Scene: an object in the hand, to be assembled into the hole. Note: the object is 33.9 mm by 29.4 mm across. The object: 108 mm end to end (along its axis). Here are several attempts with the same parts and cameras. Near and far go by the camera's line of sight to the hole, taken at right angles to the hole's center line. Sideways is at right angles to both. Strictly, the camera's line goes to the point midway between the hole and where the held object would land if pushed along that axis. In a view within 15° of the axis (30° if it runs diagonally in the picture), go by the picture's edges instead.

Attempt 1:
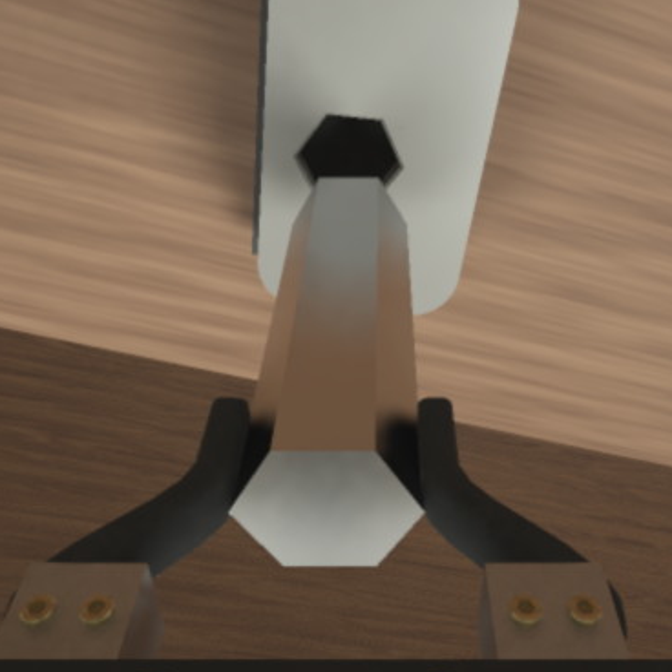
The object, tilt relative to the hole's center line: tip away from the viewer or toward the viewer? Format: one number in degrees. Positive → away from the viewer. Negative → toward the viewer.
0

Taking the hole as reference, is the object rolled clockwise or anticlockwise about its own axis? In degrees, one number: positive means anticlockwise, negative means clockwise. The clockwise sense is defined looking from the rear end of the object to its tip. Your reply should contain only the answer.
7

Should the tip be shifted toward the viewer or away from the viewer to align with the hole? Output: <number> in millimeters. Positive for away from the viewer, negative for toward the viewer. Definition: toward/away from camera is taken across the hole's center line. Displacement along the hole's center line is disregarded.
-7

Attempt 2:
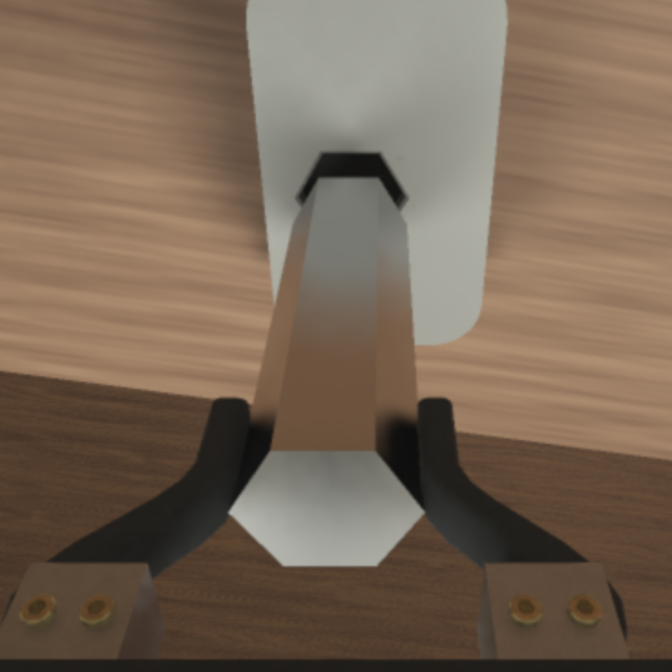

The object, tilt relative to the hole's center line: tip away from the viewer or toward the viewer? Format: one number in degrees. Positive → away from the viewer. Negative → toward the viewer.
0

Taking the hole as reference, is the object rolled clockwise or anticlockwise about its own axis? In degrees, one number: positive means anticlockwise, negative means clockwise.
0

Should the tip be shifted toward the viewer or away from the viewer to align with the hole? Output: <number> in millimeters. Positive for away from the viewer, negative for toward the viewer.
0

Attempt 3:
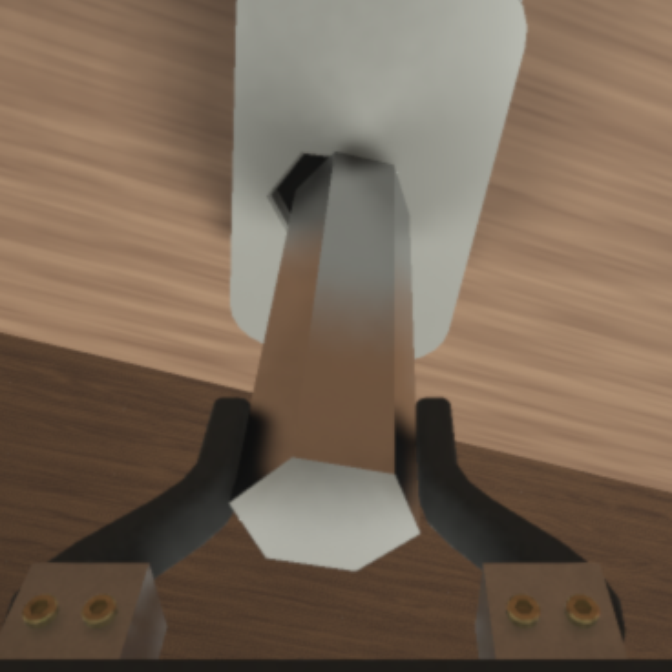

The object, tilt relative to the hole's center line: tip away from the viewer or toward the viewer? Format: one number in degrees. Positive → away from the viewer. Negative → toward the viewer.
0

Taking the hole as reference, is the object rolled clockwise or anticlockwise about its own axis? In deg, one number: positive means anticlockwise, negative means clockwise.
-5

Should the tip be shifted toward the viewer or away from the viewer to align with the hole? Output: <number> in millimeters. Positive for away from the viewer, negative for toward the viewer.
2

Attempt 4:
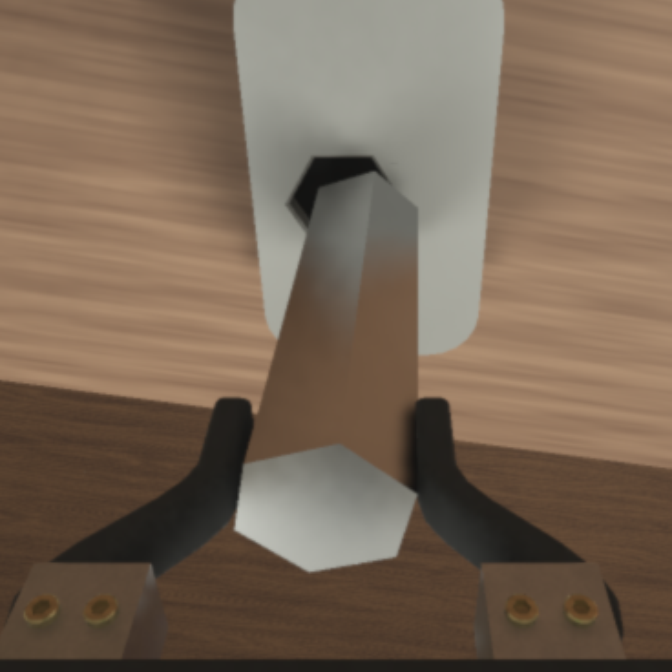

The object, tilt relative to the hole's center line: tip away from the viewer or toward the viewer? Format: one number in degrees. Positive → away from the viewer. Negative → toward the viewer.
0

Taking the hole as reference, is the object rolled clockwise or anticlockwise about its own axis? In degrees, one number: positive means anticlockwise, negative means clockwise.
18

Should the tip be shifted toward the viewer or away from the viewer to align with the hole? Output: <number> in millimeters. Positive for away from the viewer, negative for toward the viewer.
-1

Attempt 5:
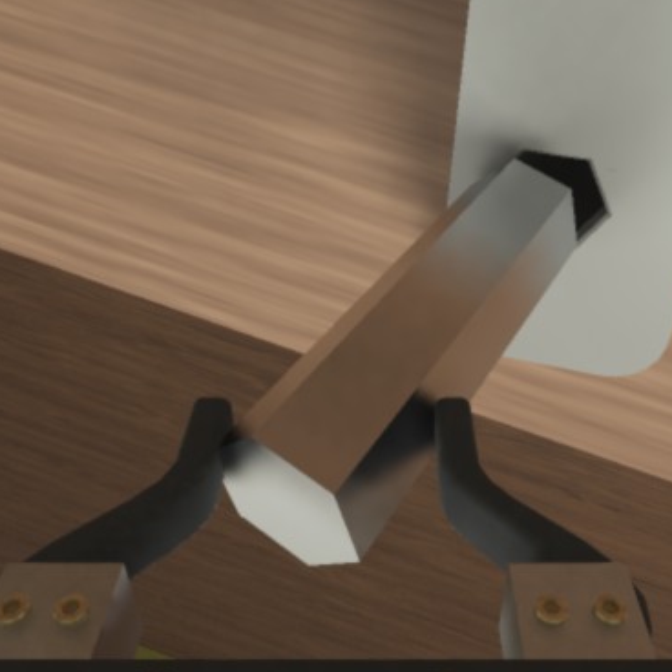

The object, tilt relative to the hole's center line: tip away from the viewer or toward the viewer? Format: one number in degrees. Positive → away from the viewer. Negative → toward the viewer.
-4

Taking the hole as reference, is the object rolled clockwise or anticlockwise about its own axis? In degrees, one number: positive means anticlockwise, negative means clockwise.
-13

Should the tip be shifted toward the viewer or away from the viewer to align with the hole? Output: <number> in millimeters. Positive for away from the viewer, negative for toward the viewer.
0

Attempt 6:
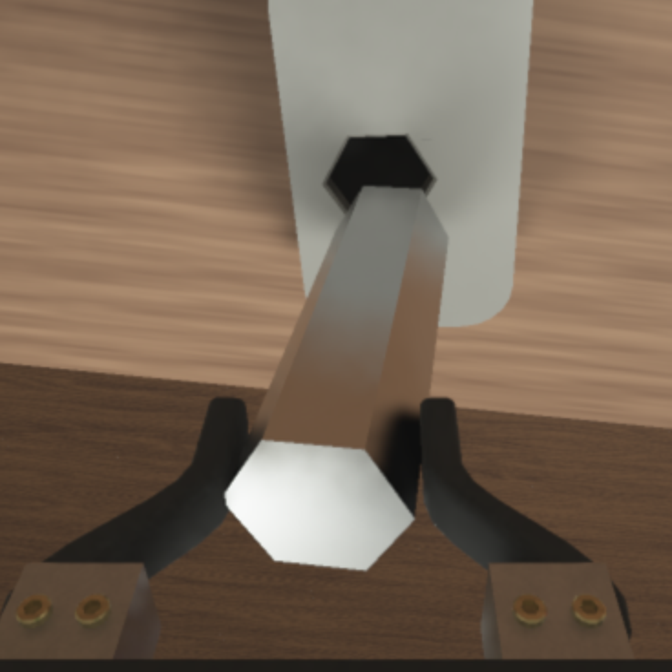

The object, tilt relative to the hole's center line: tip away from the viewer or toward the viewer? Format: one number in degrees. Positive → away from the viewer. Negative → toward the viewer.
4

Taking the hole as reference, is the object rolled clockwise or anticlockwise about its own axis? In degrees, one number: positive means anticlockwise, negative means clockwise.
-3

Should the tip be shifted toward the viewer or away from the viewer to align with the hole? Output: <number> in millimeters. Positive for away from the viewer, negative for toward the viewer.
-7

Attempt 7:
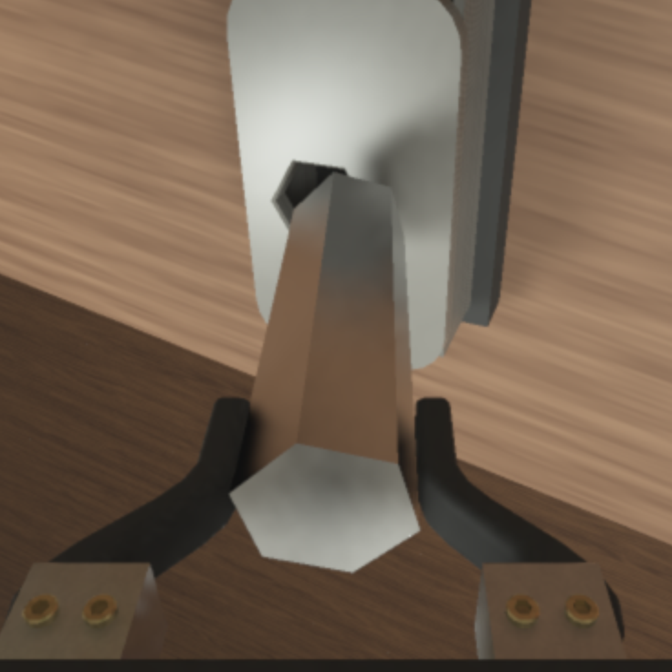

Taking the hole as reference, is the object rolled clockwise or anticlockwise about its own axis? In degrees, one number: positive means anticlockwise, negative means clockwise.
-16

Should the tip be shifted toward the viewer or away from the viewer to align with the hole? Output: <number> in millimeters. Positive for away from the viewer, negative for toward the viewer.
16

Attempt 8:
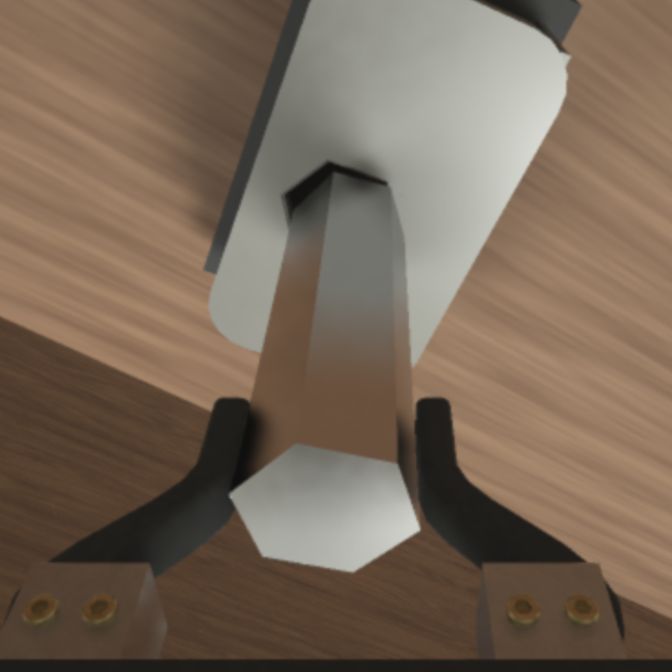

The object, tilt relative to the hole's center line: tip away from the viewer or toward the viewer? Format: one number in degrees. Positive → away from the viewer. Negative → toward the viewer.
0

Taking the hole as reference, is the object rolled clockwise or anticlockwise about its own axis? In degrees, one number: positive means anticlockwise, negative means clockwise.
7

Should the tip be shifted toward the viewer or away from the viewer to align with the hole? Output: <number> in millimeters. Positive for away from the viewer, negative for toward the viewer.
-1
